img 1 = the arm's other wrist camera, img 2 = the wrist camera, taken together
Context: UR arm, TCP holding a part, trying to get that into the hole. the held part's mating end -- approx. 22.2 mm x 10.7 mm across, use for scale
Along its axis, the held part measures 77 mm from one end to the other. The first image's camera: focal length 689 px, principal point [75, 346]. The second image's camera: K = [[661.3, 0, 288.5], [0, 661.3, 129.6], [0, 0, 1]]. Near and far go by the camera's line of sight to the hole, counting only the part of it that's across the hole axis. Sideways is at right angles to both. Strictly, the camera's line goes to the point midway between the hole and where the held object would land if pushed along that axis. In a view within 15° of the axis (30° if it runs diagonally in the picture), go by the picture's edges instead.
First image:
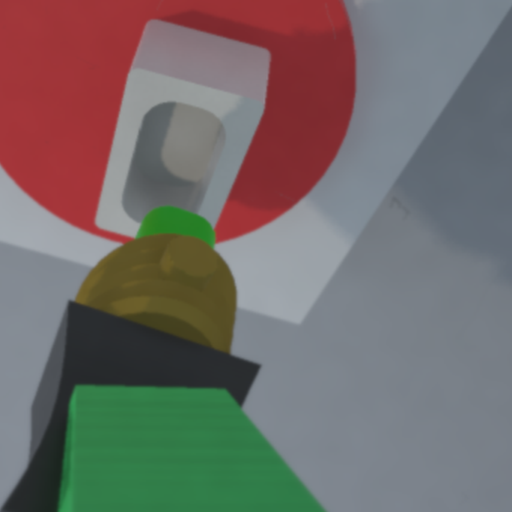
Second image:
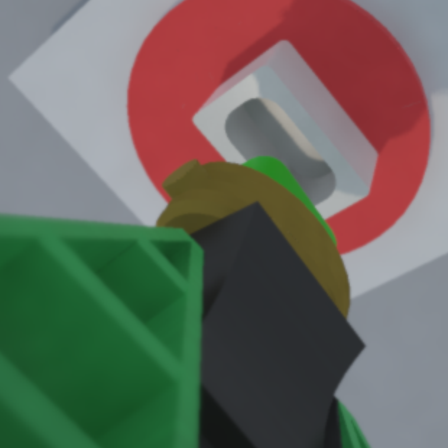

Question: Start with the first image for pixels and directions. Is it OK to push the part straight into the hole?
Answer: Not yet. Turn the part 5° counterclockwise, as seen from its back end. Shift the part 2.0 mm left and 4.4 mm to the near side. Then slide it straight in.
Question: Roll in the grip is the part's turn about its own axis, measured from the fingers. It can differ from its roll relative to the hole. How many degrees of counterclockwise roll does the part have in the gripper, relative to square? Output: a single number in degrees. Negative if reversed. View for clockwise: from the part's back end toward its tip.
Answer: -5
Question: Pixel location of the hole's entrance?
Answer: [170, 172]
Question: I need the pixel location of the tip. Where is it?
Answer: [162, 260]
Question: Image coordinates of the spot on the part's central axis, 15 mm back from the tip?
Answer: [145, 336]
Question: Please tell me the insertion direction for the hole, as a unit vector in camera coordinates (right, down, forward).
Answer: [0.23, -0.77, 0.60]
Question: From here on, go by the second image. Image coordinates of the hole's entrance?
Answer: [280, 155]
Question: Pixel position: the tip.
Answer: [284, 210]
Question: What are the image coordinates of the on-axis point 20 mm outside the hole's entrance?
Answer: [250, 213]
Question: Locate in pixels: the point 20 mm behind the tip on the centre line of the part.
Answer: [251, 287]
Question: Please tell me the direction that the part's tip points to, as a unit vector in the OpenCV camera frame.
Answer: [0.23, -0.44, 0.87]
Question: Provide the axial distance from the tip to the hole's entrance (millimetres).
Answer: 15.2
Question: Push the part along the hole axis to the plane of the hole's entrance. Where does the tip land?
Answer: [303, 166]
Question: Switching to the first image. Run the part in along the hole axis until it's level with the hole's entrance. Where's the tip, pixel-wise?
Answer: [177, 196]
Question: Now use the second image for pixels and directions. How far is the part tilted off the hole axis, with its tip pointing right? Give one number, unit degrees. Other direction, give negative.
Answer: 0
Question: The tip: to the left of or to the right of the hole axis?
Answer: right
